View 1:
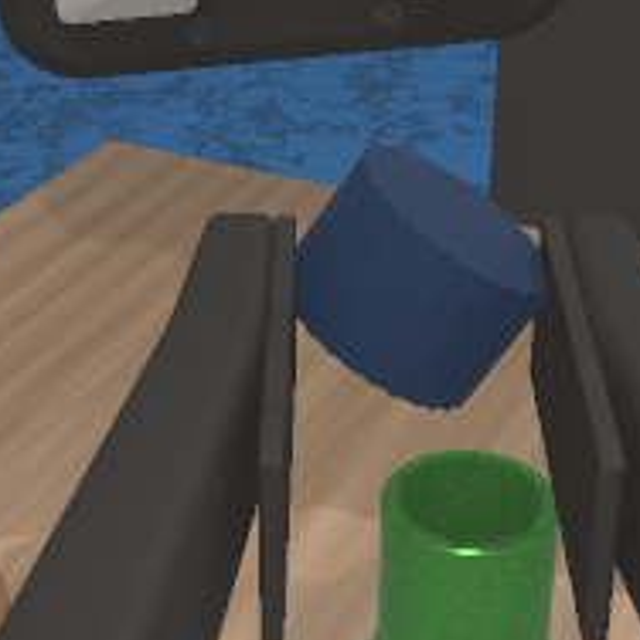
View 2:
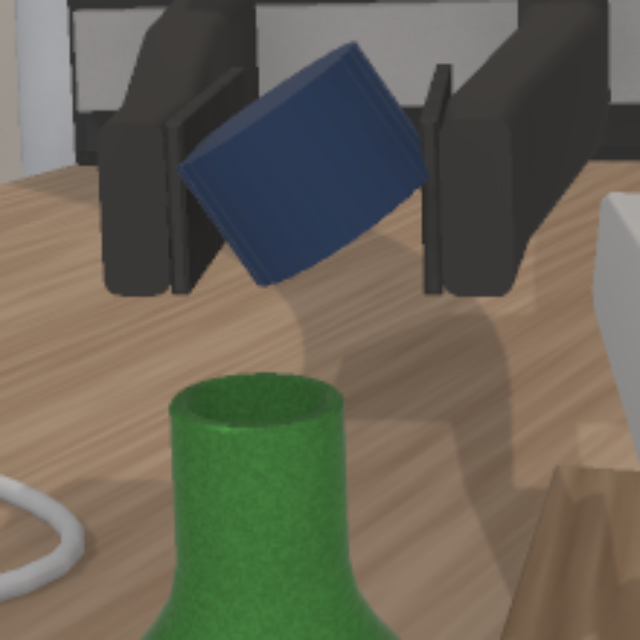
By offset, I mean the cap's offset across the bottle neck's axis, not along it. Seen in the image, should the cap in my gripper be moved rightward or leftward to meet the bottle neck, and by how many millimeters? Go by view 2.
Leftward, 10.0 mm
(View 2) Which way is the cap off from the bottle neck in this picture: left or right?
right
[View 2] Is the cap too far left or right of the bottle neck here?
right
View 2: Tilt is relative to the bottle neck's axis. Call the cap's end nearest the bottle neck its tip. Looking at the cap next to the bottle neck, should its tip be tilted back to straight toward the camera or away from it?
Its tip should be tilted back away from the camera.
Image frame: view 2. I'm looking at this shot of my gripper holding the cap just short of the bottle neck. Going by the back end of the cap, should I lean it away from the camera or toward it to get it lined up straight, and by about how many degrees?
Toward the camera, 3°
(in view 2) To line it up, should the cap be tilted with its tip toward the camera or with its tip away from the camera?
Tilt it 3° with its tip away from the camera.
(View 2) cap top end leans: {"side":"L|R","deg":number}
{"side":"L","deg":33}
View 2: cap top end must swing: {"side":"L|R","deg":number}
{"side":"R","deg":33}
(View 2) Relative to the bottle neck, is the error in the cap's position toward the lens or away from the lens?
Toward the lens
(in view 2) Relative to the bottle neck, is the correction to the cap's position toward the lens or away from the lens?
Away from the lens
